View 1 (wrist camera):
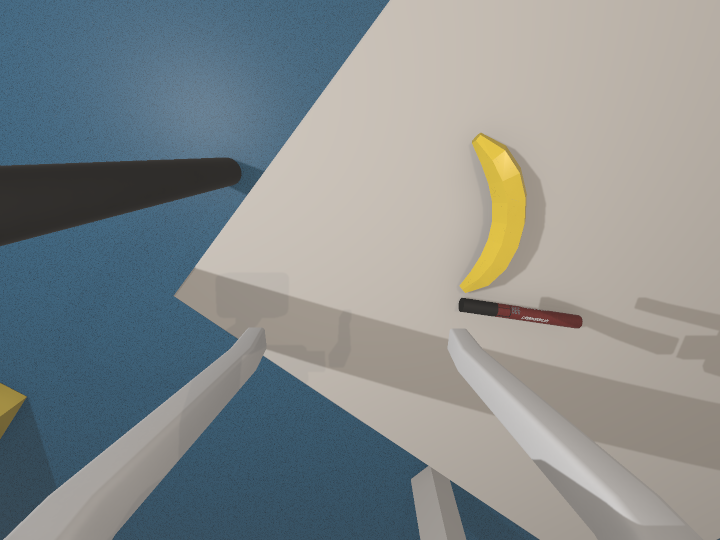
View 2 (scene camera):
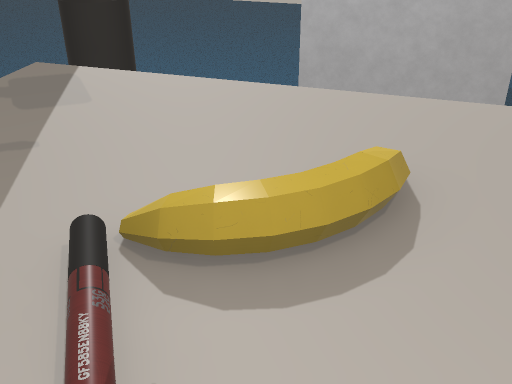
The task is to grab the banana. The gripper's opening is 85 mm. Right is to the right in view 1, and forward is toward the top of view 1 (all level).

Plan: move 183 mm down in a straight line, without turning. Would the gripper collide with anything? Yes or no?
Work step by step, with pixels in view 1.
Path of the gripper's tip: [357, 339] to [357, 238]
Height above the table: 202 mm to 19 mm
Nothing is in the way.
Answer: No
